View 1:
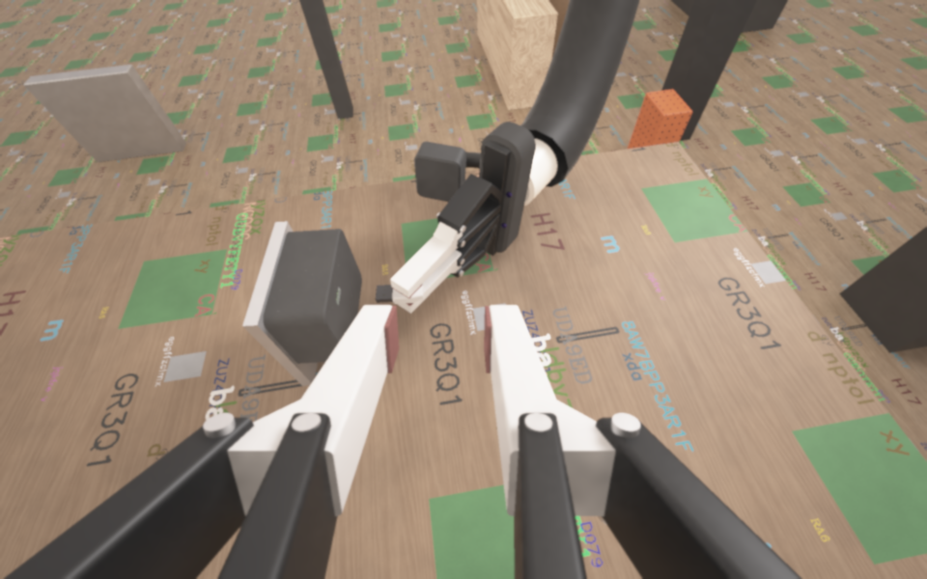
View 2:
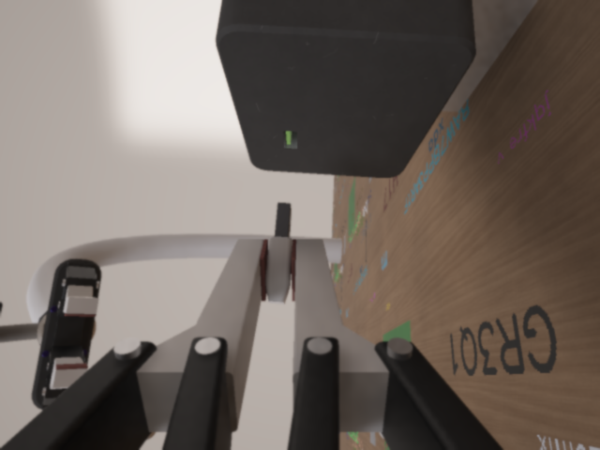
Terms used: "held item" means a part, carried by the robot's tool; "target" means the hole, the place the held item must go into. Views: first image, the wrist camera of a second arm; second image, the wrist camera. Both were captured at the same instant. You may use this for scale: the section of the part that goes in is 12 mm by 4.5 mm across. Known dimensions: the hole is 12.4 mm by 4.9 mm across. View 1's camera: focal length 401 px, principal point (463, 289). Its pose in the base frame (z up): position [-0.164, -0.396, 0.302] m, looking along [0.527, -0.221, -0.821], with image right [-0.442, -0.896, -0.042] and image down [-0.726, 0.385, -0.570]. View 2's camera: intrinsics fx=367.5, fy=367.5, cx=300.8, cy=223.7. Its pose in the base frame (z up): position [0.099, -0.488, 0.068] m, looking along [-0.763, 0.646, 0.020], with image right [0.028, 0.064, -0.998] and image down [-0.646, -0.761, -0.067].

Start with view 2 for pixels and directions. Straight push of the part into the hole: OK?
Yes. It's lined up and straight, so slide it straight in.
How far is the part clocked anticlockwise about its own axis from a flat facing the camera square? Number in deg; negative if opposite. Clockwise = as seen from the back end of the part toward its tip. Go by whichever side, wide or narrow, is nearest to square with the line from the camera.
4.0
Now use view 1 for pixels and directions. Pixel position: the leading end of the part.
(376, 294)
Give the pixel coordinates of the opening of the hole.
(338, 296)
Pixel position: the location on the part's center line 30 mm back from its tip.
(419, 291)
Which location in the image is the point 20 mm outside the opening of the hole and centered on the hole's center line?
(367, 294)
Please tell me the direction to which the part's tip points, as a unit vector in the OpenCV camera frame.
[-1.00, 0.06, 0.01]
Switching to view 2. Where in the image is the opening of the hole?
(290, 140)
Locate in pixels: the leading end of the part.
(284, 208)
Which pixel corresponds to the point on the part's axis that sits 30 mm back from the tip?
(277, 296)
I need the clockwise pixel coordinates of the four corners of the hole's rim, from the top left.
(283, 130), (297, 131), (297, 148), (284, 147)
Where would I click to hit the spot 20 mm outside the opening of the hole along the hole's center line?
(286, 191)
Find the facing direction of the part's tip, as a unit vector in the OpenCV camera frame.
[0.07, -0.96, 0.28]
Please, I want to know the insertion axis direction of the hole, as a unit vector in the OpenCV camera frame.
[0.07, -0.96, 0.28]
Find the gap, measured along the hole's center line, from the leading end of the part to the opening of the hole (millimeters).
26.3 mm
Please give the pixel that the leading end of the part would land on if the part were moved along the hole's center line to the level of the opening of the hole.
(290, 140)
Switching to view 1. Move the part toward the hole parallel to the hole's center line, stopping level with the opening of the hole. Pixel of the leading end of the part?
(338, 296)
